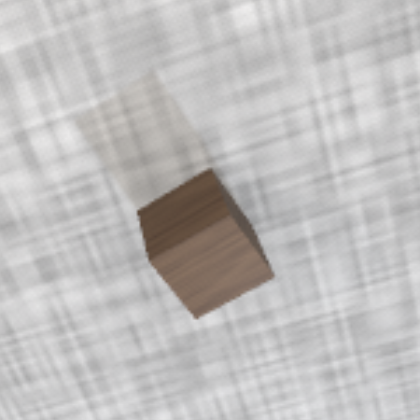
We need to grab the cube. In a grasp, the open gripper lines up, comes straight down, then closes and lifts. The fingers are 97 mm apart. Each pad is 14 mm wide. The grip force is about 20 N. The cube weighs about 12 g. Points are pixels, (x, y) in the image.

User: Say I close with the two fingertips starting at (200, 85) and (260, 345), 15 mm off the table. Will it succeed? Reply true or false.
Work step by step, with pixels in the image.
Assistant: Way in: clear.
The fingers overlap it by 12 mm from their tips.
Width at the pads: 29 mm
Once gripped, the pads press on it about 10° from head-on.
Weight: about 12 g
Center of mass: (203, 242), 10 mm horizontally from the middle of where it's gripped
The pads can hold that.
Answer: true
